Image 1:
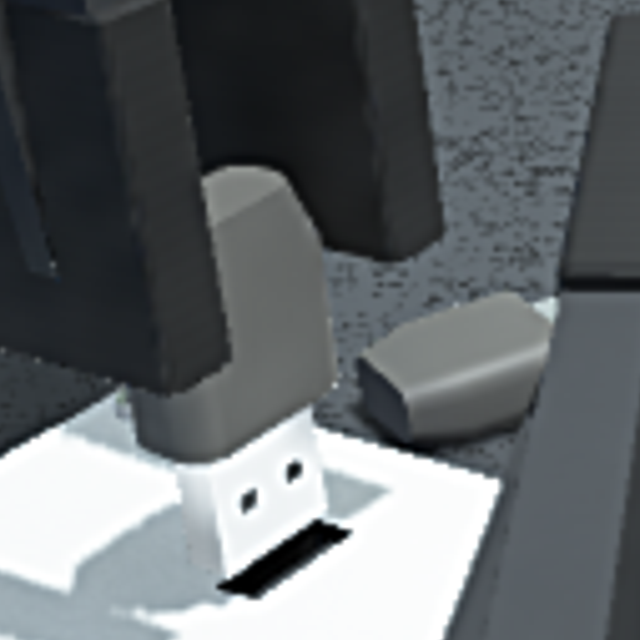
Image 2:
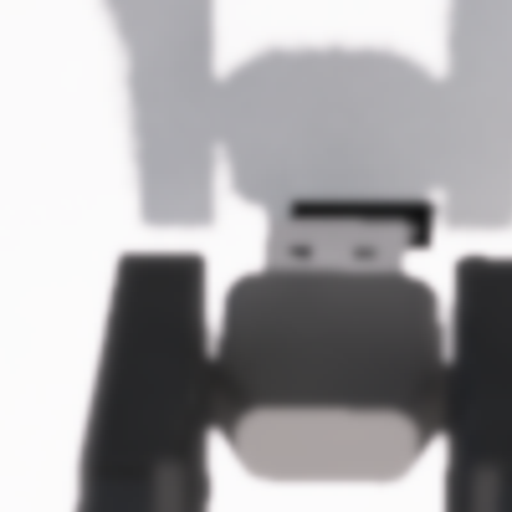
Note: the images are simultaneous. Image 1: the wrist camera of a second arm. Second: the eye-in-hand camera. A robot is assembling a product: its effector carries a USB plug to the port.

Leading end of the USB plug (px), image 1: (259, 537)
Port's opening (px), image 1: (286, 559)
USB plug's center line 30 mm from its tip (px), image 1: (209, 214)
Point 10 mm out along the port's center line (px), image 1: (268, 456)
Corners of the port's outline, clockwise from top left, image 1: (212, 587), (315, 518), (358, 531), (257, 602)
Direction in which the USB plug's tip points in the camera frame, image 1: [0.03, 0.88, 0.47]
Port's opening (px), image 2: (363, 226)
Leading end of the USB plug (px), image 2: (334, 243)
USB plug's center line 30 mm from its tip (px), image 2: (326, 440)
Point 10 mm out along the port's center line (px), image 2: (363, 279)
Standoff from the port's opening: 0.35 cm
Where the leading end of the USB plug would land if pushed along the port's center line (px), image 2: (334, 224)
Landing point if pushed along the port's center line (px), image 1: (266, 572)
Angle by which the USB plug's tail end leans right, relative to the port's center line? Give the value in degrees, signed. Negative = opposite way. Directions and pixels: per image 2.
-1
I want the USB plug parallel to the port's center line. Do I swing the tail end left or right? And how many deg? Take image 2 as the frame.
Right, 1°
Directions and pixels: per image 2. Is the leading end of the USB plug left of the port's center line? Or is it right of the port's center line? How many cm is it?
Left, 0.24 cm
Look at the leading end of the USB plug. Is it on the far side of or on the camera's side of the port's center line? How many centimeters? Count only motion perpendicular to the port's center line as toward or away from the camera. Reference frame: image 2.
Camera's side, 0.01 cm
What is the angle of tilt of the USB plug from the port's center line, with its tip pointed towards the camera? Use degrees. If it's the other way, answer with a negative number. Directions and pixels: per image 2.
3
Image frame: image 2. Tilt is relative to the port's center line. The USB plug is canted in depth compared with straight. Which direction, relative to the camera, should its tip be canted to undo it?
Away from the camera
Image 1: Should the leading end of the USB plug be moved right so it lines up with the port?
Yes
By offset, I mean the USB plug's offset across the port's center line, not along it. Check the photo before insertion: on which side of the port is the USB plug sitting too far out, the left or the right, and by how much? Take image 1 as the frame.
The left, 1.9 mm
